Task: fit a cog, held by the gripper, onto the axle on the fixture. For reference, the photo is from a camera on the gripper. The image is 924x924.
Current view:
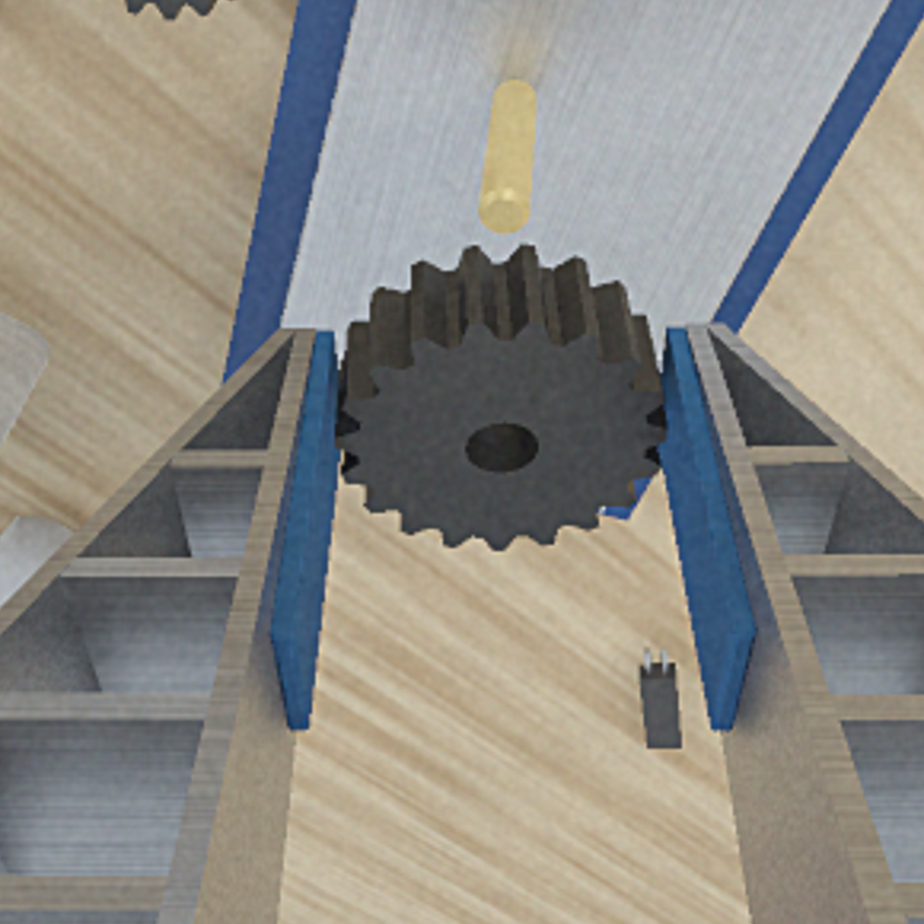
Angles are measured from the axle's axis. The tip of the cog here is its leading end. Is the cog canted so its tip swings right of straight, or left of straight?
Left
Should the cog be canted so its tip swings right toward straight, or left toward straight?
Right
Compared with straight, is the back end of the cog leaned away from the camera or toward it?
Away from the camera
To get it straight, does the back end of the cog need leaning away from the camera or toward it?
Toward the camera
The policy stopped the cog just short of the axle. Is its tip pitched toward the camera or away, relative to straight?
Its tip is pitched toward the camera.
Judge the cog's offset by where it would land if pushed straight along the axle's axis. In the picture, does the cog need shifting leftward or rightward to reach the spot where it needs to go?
It needs shifting leftward.
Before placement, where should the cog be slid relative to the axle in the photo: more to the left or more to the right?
It should be slid more to the left.
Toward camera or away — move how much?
0.7 mm toward the camera.
